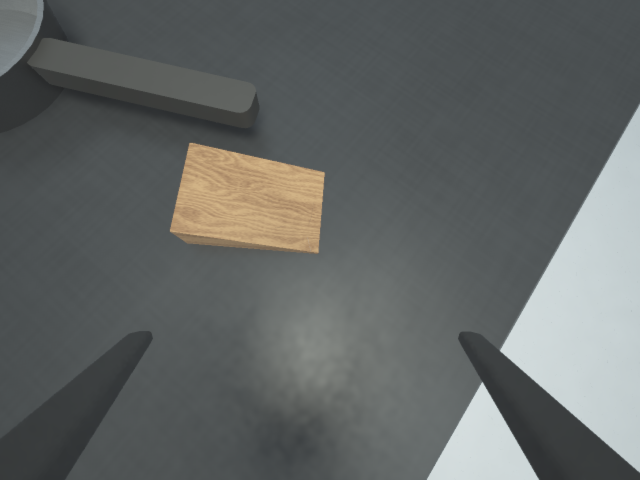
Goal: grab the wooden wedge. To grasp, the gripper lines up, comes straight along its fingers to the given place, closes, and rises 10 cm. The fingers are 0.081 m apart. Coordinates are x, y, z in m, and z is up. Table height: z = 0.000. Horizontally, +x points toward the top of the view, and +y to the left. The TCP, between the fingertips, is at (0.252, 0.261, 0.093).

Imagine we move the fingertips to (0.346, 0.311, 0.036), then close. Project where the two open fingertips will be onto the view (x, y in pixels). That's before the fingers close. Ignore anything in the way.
(138, 142) and (293, 146)

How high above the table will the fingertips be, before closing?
0.036 m

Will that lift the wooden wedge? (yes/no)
no

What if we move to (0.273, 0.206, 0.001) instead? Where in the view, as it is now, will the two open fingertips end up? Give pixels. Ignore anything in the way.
(333, 291) and (470, 292)

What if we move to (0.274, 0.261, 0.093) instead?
(164, 253) and (449, 256)
